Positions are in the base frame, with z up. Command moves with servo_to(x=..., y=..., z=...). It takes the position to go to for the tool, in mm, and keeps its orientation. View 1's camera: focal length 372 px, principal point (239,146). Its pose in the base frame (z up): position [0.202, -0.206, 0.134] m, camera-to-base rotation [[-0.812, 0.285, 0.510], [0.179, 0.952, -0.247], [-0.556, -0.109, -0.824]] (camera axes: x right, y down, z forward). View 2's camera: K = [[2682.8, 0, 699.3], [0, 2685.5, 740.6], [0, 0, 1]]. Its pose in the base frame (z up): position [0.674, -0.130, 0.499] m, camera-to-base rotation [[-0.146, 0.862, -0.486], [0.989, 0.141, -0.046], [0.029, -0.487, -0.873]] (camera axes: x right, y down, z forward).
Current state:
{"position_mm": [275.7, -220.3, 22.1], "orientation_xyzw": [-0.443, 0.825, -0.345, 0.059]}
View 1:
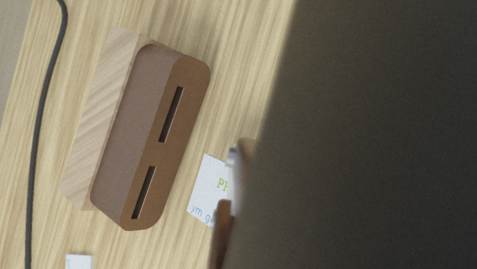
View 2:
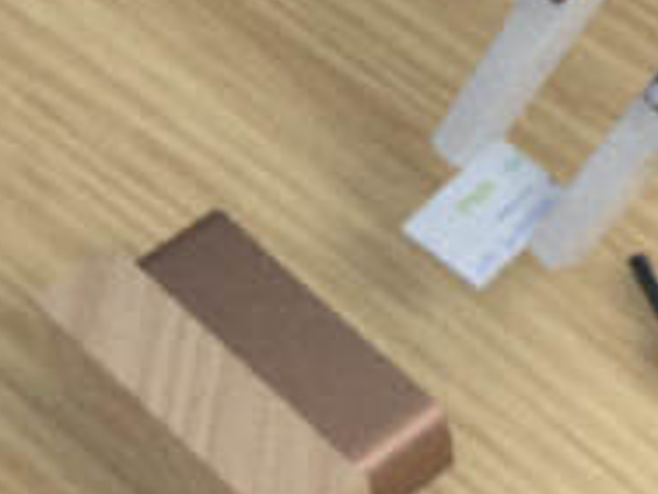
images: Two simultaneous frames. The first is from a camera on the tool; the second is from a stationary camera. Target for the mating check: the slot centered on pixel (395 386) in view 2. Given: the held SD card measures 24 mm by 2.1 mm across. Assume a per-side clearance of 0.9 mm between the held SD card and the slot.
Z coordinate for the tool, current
22.1 mm
